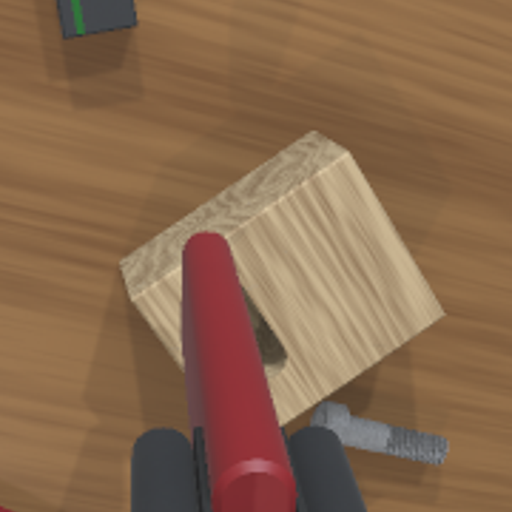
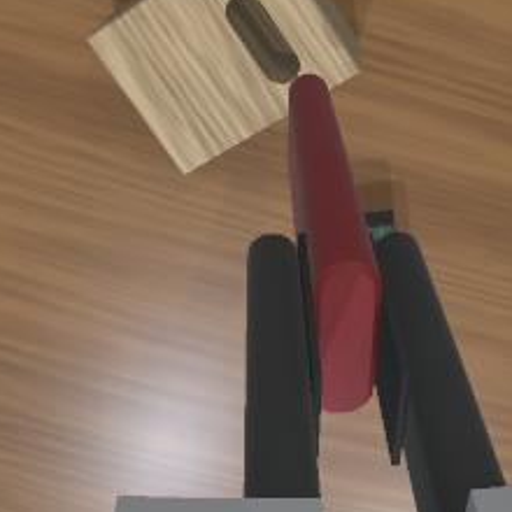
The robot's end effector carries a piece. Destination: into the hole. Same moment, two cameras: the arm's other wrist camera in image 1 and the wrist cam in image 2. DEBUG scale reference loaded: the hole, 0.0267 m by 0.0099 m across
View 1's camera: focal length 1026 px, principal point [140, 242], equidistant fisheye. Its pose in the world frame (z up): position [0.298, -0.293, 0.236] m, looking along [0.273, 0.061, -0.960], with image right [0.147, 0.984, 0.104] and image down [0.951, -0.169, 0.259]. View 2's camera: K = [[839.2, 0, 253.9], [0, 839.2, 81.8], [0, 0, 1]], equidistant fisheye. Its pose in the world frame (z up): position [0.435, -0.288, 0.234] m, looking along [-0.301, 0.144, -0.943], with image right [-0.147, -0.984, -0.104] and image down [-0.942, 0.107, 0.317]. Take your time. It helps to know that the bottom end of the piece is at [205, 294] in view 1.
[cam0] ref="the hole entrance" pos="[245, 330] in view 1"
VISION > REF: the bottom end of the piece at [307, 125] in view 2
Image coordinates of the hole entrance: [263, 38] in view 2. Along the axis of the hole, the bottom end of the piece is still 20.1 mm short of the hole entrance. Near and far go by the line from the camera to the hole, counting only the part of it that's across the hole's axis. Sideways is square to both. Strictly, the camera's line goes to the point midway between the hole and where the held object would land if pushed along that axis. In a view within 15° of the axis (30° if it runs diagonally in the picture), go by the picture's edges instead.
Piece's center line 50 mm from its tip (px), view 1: [225, 408]
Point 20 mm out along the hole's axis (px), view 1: [265, 364]
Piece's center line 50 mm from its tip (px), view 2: [323, 218]
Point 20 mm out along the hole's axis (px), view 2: [254, 62]
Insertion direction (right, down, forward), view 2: [0.10, -0.32, 0.94]
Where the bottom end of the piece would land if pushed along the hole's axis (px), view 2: [311, 97]
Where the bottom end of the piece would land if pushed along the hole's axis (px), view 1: [189, 265]
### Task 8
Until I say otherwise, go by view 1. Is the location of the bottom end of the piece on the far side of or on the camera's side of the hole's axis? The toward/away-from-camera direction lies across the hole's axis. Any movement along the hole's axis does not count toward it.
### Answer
Camera's side
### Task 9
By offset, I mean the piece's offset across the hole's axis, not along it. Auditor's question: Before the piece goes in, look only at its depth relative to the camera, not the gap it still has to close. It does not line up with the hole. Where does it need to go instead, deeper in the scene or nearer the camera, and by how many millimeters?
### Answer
Deeper in the scene, 19 mm
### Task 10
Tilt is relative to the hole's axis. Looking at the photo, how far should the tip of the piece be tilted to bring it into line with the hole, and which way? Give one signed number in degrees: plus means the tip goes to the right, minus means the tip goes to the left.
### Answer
-6°
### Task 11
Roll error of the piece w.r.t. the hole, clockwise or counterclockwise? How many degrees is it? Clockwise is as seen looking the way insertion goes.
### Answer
Clockwise, 34°
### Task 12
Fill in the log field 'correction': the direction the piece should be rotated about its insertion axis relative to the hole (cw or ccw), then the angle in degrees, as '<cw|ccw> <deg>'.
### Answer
ccw 34
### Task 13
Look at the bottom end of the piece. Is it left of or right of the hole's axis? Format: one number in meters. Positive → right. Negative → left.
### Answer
-0.004
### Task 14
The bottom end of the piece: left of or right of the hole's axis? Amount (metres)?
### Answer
Left, 0.004 m
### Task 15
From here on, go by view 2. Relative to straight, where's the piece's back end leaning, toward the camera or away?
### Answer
It's leaning toward the camera.
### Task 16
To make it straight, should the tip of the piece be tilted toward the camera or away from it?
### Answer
The tip should be tilted 3° toward the camera.
